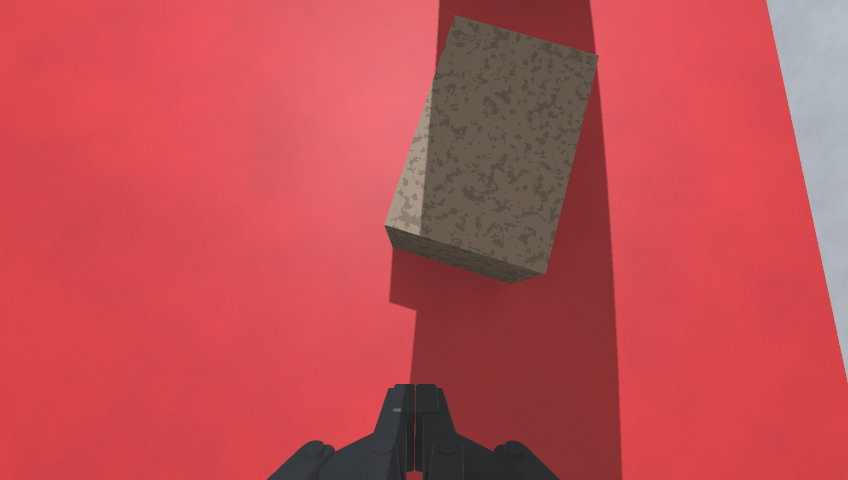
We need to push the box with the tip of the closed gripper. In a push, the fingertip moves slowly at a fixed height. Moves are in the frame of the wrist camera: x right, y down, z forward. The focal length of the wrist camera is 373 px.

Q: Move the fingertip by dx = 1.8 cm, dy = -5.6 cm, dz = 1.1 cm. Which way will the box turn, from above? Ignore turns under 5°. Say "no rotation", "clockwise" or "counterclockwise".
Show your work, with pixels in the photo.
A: The push goes from (415, 411) to (467, 232).
In the photo, it goes mostly up.
The center of mass is at (485, 161). Projected to the push's height, it's at (490, 149).
The push's line passes through the center of mass.
Pushing up, through the center of mass, slides it with almost no turn.
Answer: no rotation

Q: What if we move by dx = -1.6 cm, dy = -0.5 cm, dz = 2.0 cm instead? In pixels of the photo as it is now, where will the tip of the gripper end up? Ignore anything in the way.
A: (372, 373)

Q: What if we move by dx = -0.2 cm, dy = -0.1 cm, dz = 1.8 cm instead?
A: (409, 385)

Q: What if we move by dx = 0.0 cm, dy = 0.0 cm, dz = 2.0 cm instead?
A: (416, 385)

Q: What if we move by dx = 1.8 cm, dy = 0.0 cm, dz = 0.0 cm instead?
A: (473, 411)
